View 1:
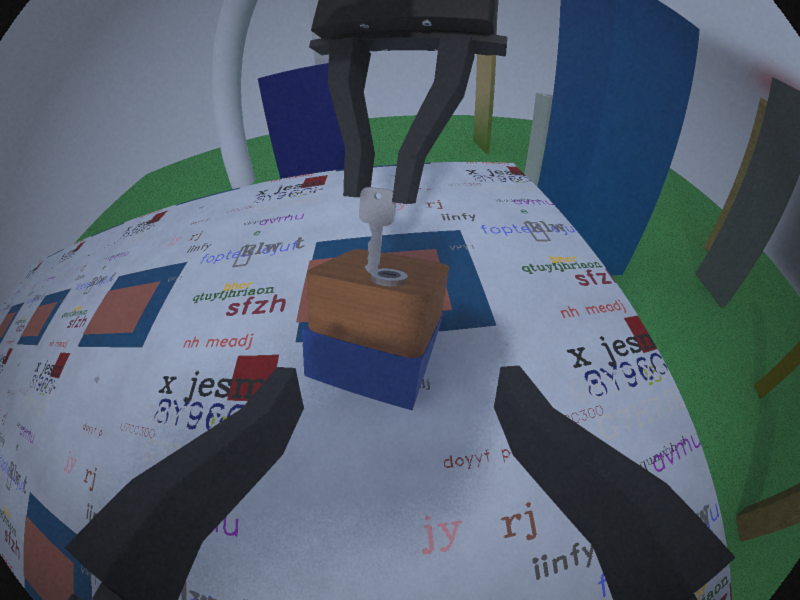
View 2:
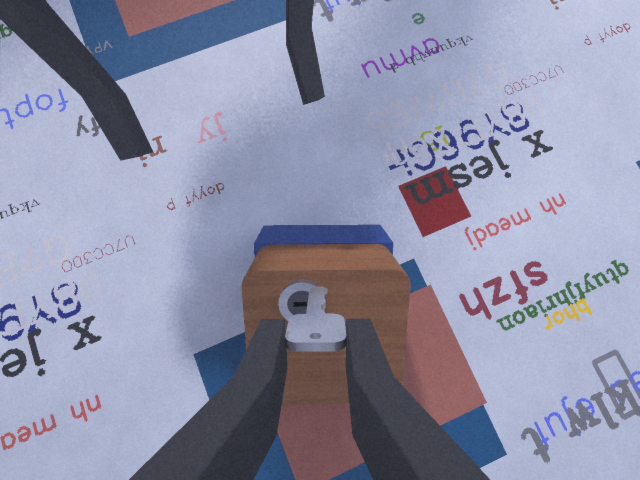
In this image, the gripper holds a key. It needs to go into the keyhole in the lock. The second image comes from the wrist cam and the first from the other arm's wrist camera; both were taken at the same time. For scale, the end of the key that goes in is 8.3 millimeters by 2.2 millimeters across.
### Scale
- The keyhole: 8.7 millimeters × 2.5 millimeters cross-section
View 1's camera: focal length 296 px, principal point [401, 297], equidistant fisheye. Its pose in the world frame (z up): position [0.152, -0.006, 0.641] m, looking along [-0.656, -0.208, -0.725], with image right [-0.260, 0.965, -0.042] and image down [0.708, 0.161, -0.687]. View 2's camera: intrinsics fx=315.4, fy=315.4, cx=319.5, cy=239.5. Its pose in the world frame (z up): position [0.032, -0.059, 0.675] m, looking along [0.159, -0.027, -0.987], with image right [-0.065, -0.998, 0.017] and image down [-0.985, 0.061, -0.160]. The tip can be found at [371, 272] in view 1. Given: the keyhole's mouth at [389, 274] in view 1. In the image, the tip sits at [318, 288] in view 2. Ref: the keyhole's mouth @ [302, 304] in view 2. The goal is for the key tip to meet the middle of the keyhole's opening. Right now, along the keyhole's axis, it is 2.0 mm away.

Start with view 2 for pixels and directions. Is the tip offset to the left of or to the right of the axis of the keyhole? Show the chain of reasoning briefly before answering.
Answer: Tip at [318, 288], keyhole at [302, 304]
Gap along the axis ≈ 2.0 mm
Pushed straight in, it lands at [318, 286]
Its miss has a component of 16.2 px right
Scale that way ≈ 2.11 px/mm
Offset = 16.2 / 2.11 = 7.7 mm
Answer: right

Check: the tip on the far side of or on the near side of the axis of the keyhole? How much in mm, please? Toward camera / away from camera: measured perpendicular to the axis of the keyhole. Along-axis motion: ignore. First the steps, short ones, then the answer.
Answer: View 2: tip at [318, 288], keyhole at [302, 304]
View 1: tip at [371, 272], keyhole at [389, 274]
Let g be the gap along the axis, d the offset away from view 2's camera, and s the offset to the right in view 2
s ≈ 7.7 mm
In view 2 it looks -7.7 mm out along the axis: 0.46 g + 0.88 d - 0.05 s = -7.7
In view 1 it looks 0.0 mm out along the axis: 0.95 g + 0.29 d + 0.11 s = 0.0
Solving: g = 2.0 mm, d = -9.3 mm
Answer: near side, 9.3 mm

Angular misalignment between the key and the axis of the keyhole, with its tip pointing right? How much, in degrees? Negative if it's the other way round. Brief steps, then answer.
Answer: Tip at [318, 288]
30 mm back along its center line: [317, 318]
If it were straight, that would be at [320, 322]
The difference has a component of 3.2 px left
At about 2.68 px/mm, that's 3.2 / 2.68 = 1.2 mm
Its tail end leans asin(1.2 / 30) = 2° that way, so its tip points right
Answer: +2

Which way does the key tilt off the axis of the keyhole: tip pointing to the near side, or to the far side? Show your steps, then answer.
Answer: Tip at [318, 288]
30 mm back along its center line: [317, 318]
If it were straight, that would be at [320, 322]
The difference has a component of 3.9 px to the near side
At about 2.38 px/mm, that's 3.9 / 2.38 = 1.6 mm
Its tail end leans asin(1.6 / 30) = 3° that way, so its tip points to the far side
Answer: far side
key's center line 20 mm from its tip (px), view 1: [374, 239]
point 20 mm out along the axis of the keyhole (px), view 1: [392, 242]
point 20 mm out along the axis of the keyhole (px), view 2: [300, 326]
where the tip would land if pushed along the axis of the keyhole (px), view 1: [371, 275]

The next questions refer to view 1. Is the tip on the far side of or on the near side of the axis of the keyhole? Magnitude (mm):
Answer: near side, 5.8 mm
